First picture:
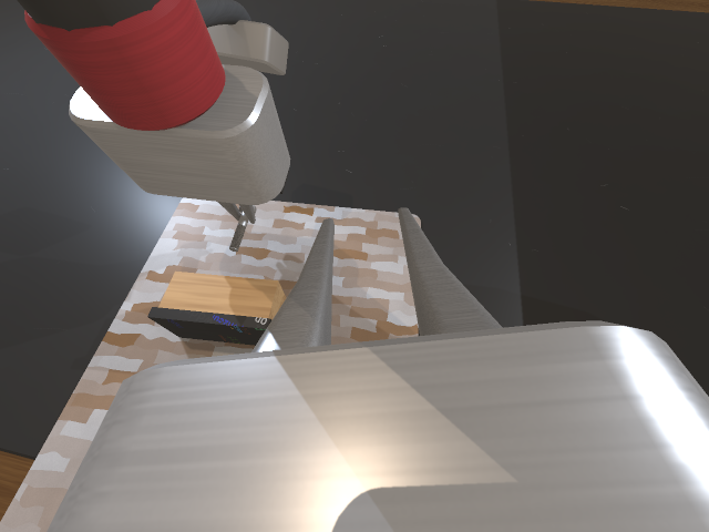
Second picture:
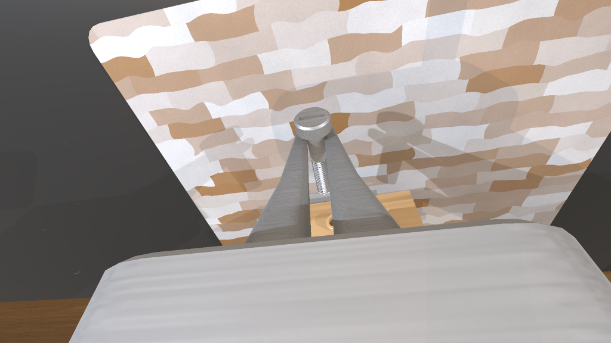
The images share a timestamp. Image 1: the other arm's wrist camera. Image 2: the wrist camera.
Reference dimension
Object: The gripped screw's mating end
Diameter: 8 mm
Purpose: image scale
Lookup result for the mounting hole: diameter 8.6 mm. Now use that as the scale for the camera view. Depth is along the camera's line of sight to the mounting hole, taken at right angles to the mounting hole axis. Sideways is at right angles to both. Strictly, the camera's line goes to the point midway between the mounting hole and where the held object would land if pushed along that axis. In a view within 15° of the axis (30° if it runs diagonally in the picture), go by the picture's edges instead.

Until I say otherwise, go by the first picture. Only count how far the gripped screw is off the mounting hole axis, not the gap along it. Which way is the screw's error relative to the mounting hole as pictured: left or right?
Left

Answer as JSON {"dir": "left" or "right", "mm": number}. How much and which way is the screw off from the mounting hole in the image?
{"dir": "left", "mm": 2.3}

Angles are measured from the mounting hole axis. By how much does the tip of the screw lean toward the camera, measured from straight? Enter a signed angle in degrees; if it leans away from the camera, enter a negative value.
-6.9°
